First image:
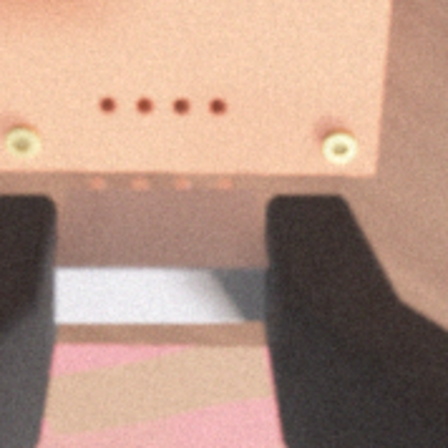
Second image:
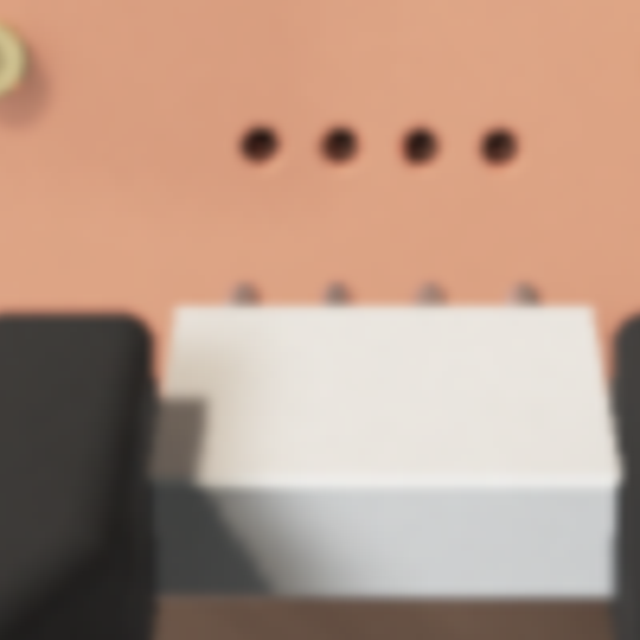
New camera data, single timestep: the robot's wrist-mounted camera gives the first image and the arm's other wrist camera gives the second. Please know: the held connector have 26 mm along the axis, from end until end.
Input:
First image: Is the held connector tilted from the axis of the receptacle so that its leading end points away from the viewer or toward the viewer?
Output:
away

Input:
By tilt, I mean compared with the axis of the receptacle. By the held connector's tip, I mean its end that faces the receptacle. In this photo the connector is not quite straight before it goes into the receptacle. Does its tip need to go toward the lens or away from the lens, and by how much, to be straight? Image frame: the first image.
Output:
Toward the lens, 10°

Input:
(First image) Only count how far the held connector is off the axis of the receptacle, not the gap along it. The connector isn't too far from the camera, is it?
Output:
No, it isn't.

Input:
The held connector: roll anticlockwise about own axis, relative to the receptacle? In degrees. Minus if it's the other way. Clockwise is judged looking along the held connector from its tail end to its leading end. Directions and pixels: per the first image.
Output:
1
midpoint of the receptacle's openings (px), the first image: [162, 106]
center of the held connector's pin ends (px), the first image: [161, 185]
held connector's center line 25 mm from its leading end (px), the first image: [161, 291]
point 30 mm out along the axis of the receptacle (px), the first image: [160, 240]
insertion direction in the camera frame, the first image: [0.01, -0.39, 0.92]
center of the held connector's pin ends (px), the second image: [383, 298]
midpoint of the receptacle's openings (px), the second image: [381, 148]
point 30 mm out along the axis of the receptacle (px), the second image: [384, 264]
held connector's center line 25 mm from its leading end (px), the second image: [383, 531]
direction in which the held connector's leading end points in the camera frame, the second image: [0.00, -0.22, 0.97]
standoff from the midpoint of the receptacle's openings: 24.0 mm
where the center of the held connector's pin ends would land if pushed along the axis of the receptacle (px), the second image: [381, 201]
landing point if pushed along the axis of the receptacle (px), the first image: [162, 84]

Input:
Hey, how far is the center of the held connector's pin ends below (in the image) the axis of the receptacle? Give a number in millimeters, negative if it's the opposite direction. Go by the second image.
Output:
3.4

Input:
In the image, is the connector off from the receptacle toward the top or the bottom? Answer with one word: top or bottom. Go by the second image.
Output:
bottom
